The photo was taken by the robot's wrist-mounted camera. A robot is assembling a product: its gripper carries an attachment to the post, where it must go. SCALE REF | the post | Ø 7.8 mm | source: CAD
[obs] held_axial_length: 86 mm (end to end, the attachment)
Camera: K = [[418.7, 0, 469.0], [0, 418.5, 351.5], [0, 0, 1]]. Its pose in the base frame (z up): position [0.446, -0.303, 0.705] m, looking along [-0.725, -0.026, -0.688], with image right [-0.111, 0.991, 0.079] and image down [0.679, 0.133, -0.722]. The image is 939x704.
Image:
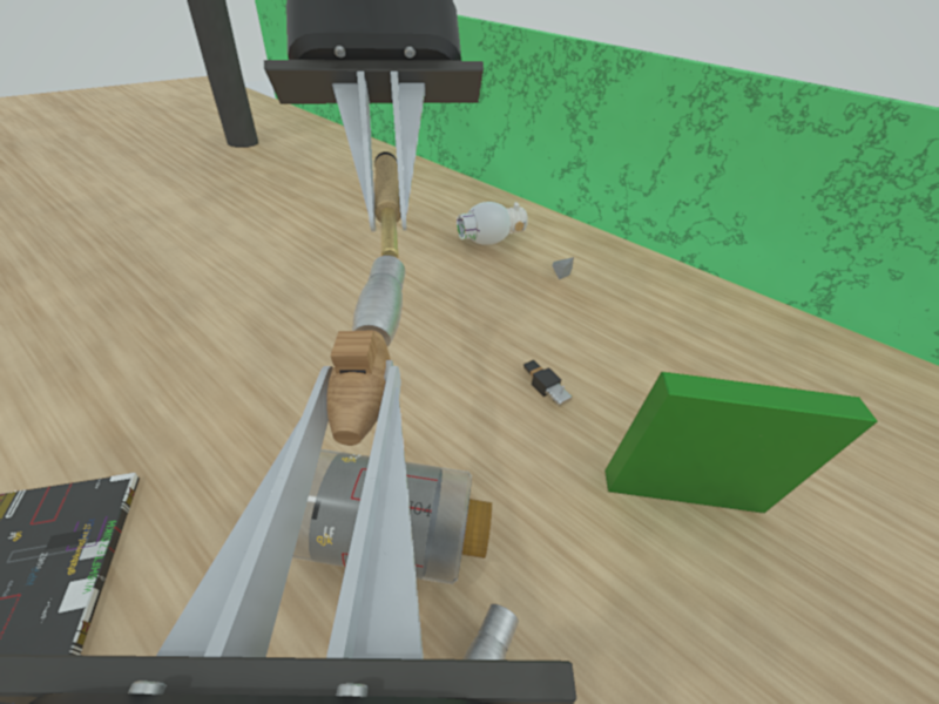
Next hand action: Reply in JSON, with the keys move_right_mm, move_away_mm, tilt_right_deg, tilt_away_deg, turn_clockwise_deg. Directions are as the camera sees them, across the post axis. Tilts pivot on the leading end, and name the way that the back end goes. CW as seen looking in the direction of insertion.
{"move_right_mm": 0.6, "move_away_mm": -1.3, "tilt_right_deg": 9, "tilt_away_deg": -1, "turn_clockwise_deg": 0}
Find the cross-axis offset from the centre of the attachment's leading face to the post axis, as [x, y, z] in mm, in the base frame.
[-0.1, 0.6, 1.2]
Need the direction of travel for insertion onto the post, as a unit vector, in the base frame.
[-0.96, -0.26, 0.03]
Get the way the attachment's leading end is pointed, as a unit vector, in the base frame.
[-0.99, -0.10, 0.04]
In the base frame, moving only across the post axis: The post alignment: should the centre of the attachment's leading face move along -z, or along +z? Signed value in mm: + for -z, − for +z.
-1
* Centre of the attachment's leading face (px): (389, 269)
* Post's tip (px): (389, 256)
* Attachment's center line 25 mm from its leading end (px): (379, 306)
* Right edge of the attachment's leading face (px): (405, 271)
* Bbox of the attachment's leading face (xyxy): [372, 255, 405, 283]
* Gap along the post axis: 9 mm
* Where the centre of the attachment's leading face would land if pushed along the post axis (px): (388, 258)
